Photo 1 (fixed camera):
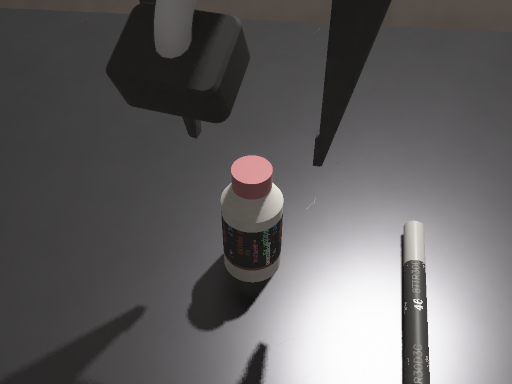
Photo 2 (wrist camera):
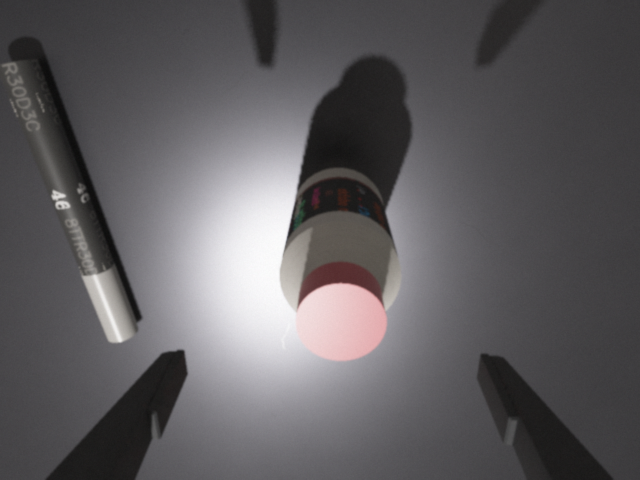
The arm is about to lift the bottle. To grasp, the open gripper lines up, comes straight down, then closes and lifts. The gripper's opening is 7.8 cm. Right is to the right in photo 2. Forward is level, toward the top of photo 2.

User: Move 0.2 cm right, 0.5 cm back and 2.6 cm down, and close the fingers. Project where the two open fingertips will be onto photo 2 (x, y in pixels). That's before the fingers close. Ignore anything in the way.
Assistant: (215, 322) and (458, 325)

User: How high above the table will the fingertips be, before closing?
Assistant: 9.3 cm

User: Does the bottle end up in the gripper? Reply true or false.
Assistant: true

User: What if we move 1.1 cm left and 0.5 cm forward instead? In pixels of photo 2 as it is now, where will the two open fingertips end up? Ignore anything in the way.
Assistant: (143, 345) and (437, 349)

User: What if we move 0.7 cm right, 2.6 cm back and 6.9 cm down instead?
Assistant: (255, 306) and (440, 308)
